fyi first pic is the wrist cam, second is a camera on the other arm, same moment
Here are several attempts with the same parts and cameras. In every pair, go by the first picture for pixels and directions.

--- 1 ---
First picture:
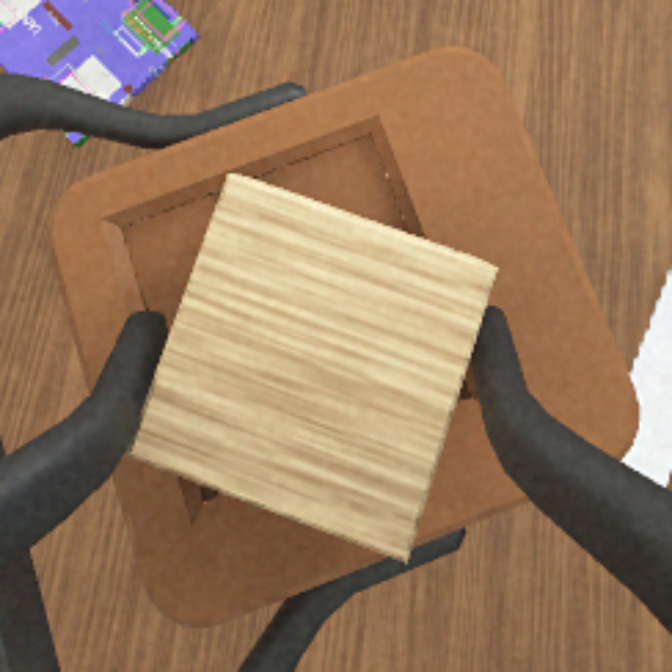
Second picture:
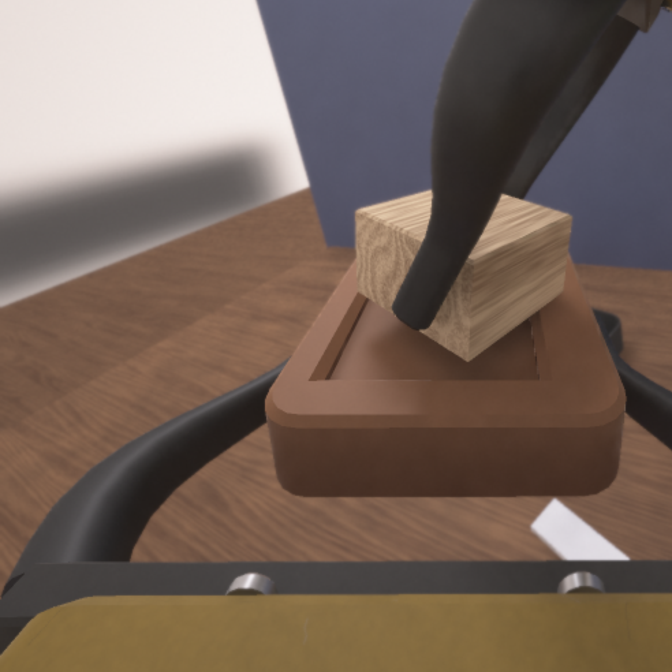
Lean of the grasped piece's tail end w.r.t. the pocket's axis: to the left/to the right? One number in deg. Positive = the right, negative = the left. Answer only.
+1

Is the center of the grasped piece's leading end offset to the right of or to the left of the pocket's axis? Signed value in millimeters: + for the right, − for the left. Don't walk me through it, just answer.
+4.5

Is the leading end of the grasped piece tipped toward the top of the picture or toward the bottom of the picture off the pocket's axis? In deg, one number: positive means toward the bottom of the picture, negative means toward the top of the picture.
-3

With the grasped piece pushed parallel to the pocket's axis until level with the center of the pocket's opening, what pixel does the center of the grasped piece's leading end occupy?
(321, 332)

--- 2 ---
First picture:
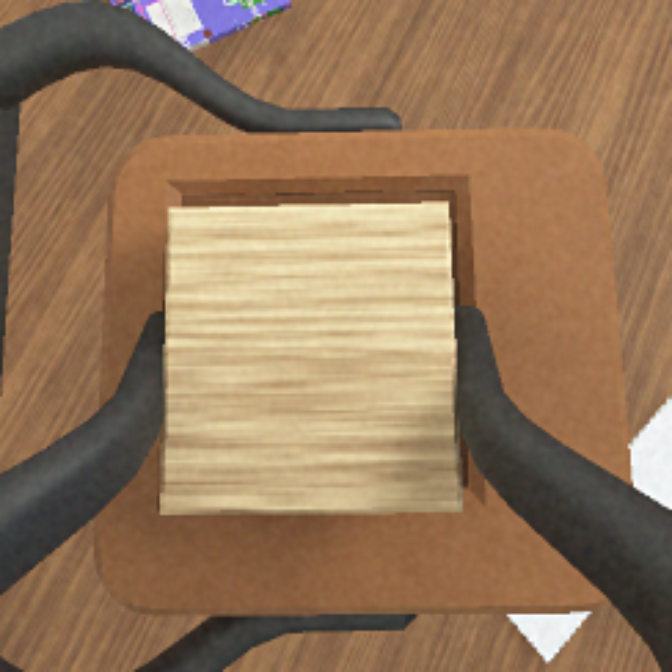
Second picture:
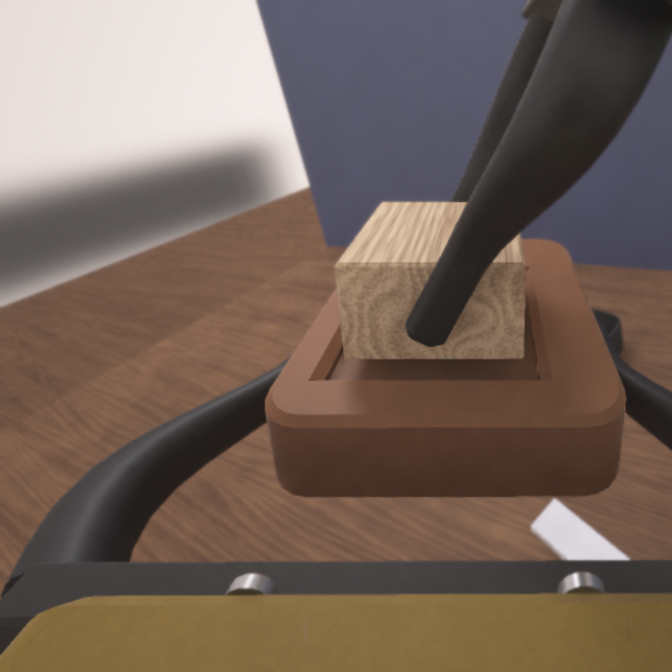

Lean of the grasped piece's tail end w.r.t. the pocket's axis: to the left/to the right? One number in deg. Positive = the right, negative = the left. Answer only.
0

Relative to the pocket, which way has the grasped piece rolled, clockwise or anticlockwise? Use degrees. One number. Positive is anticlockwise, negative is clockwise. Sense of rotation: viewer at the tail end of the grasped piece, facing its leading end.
0

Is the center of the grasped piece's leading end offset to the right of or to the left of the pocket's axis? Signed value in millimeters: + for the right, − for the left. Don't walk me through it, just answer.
0.0

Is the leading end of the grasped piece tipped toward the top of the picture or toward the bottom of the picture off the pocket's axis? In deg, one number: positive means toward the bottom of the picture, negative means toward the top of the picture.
0

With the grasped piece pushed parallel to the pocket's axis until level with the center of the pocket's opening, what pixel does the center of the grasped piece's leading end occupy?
(318, 337)
